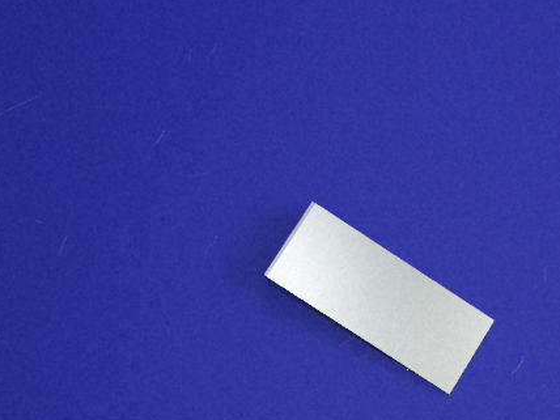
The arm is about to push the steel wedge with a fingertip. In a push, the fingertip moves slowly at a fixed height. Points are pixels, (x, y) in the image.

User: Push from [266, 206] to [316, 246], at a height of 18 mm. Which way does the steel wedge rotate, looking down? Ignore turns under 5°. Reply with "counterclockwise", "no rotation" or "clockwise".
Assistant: no rotation
